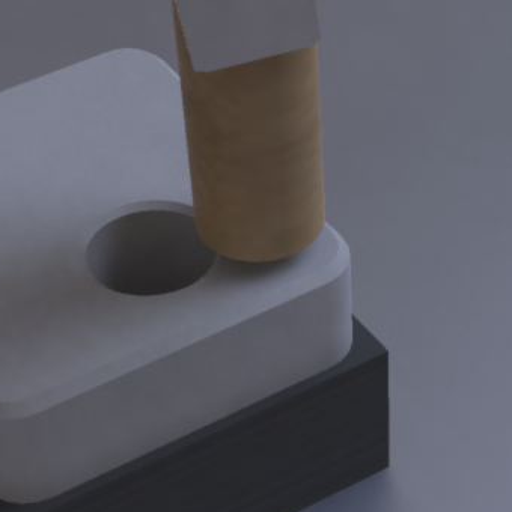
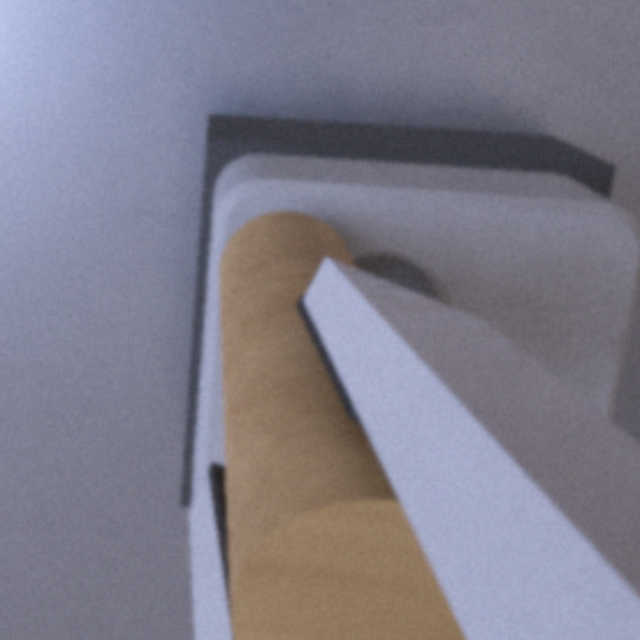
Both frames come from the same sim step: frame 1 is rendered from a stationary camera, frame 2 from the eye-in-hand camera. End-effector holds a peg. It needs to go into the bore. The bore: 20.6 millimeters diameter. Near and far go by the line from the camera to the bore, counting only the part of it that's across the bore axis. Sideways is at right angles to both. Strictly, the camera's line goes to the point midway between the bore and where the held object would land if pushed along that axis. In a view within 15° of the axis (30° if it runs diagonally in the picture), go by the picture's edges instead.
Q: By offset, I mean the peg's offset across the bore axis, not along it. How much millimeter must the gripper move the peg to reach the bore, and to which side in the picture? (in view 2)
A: 11.3 mm to the right
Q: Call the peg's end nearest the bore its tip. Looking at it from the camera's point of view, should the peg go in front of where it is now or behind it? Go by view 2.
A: behind
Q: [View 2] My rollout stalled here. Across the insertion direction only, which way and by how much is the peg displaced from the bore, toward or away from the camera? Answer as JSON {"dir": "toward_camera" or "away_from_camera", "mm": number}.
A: {"dir": "toward_camera", "mm": 13.2}
